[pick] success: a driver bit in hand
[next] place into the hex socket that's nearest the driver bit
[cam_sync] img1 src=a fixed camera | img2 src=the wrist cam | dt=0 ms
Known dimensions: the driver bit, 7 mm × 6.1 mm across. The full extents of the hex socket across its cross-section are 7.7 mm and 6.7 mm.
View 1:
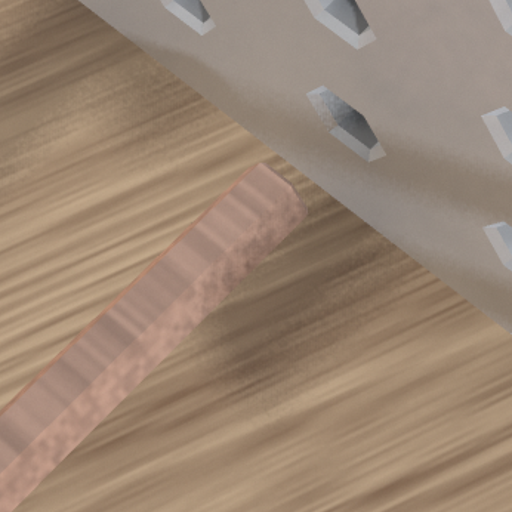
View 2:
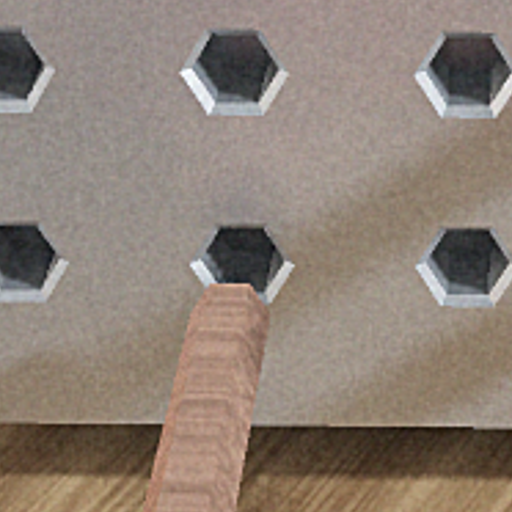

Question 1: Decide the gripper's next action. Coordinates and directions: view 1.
It's lined up and straight, so slide it straight in.
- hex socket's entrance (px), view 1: [345, 124]
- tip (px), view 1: [281, 187]
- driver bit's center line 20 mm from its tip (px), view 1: [117, 349]
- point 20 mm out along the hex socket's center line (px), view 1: [186, 281]
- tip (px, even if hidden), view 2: [231, 311]
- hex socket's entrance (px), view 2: [242, 264]
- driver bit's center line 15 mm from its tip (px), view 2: [211, 404]
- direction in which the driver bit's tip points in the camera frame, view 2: [-0.01, -0.41, 0.91]
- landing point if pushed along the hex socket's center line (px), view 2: [241, 266]
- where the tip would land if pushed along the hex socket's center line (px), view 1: [345, 124]
